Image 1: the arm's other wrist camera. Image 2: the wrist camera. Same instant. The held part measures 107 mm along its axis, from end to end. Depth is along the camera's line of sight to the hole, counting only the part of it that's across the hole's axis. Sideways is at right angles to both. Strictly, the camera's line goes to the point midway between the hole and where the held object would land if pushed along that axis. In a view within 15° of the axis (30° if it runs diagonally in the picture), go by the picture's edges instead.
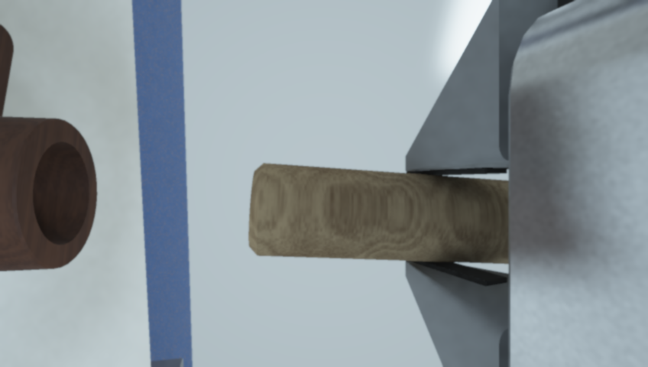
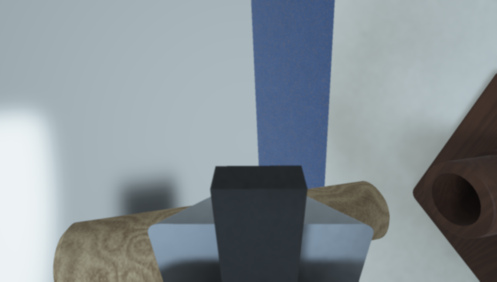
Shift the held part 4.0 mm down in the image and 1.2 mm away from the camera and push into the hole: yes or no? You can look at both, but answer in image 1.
No. That move goes the wrong way. Swing the held part's rear end 4° up in the image and 4° away from the camera, pivoting on its tip. Move the held part 4.0 mm up in the image and 1.2 mm away from the camera. Then slide it straight in.
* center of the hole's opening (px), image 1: (65, 193)
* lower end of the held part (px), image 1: (252, 208)
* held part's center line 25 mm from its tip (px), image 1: (353, 213)
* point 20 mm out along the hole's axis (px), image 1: (162, 192)
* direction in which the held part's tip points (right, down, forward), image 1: [-0.99, -0.06, -0.14]
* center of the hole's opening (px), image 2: (453, 199)
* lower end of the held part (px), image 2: (372, 208)
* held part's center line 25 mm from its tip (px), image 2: (314, 218)
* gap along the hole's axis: 40.4 mm
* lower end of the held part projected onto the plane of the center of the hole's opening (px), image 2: (460, 194)
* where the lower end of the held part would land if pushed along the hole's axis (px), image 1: (61, 211)
